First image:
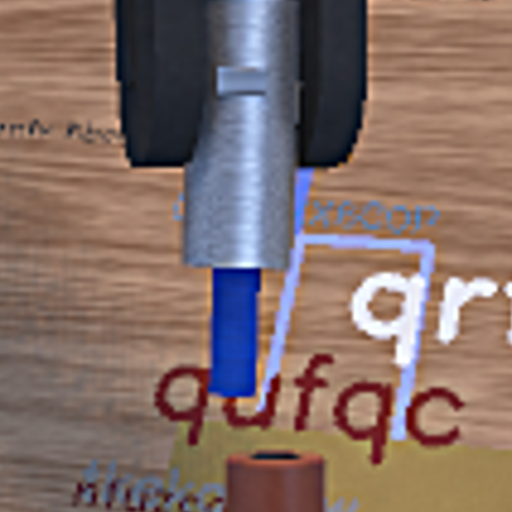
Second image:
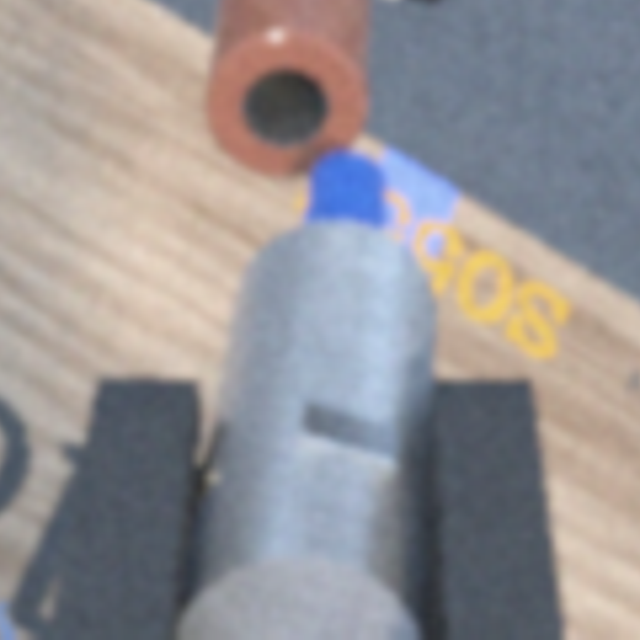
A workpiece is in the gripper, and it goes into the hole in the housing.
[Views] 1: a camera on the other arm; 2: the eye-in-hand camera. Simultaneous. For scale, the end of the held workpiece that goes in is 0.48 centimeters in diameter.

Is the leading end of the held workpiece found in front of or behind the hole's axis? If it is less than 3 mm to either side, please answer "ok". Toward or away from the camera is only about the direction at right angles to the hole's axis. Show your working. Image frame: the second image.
The second image: tip at (348, 184), hole at (285, 108)
The first image: tip at (232, 394), hole at (275, 456)
Let g be the gap along the axis, d the offset away from the second image's camera, and s the offset to the right in the second image
s ≈ 4.2 mm
In the second image it looks 4.2 mm out along the axis: 0.49 g + 0.87 d - 0.02 s = 4.2
In the first image it looks 6.3 mm out along the axis: 0.99 g + 0.12 d - 0.03 s = 6.3
Solving: g = 6.3 mm, d = 1.4 mm
Answer: ok

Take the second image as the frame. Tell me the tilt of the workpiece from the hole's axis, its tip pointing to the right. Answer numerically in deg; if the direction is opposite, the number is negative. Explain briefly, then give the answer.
Tip at (348, 184)
30 mm back along its center line: (313, 520)
If it were straight, that would be at (335, 522)
The difference has a component of 22.8 px to the left
At about 20.62 px/mm, that's 22.8 / 20.62 = 1.1 mm
Its rear end leans asin(1.1 / 30) = 2° that way, so its tip points to the right
Answer: 2

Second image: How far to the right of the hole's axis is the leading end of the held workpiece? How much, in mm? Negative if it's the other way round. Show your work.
Tip at (348, 184), hole at (285, 108)
Gap along the axis ≈ 6.3 mm
Pushed straight in, it lands at (350, 130)
Its miss has a component of 66.2 px to the right
Scale that way ≈ 15.91 px/mm
Offset = 66.2 / 15.91 = 4.2 mm
Answer: 4.2
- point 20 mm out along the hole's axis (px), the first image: (275, 260)
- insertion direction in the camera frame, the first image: [0.00, 1.00, 0.07]
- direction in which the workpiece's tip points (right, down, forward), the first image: [-0.04, 1.00, 0.06]
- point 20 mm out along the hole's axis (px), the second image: (269, 296)
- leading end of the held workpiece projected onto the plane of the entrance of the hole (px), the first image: (232, 455)
